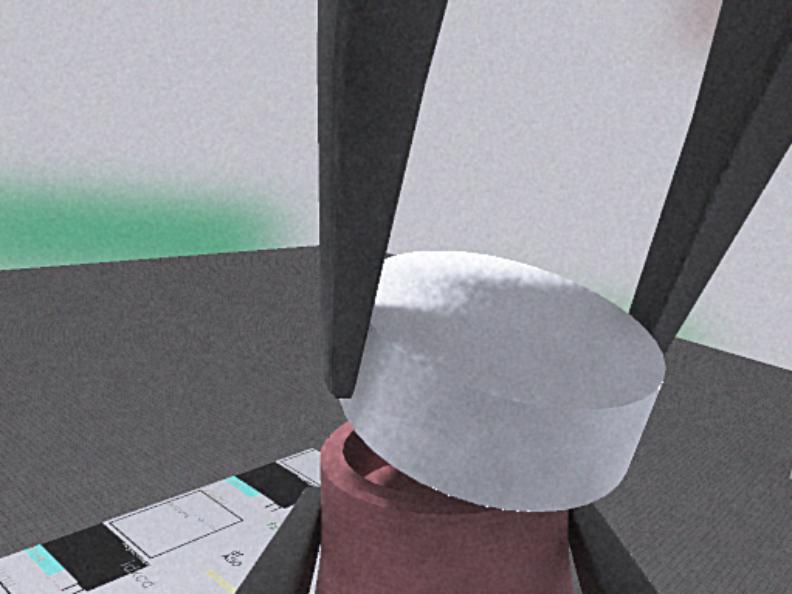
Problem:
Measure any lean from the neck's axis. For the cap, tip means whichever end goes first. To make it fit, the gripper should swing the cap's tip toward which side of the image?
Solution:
Right

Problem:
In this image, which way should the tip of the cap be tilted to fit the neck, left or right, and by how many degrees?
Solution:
Right, 13 degrees

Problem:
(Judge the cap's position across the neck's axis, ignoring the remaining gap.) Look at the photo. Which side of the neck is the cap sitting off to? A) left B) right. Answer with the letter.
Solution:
B

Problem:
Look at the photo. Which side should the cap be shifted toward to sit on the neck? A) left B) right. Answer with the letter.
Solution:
A

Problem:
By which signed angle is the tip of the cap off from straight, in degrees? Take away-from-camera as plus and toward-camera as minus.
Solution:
+11°

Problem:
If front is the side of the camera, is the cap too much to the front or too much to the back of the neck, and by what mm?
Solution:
Too much to the front, 4.2 mm.

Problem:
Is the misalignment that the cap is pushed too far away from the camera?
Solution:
No
